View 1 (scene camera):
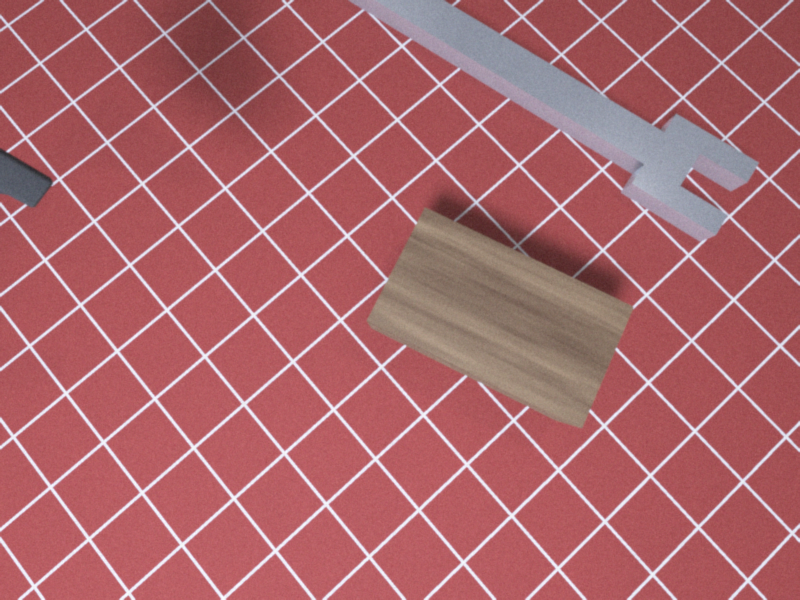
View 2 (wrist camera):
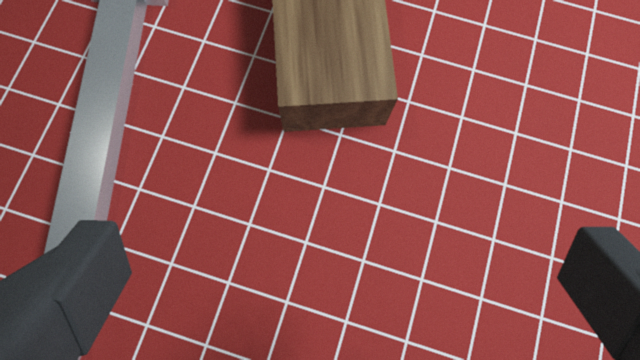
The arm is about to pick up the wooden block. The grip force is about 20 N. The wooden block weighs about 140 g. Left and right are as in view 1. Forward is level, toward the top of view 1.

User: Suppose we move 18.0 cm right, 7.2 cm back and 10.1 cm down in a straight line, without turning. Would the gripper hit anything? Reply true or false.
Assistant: true
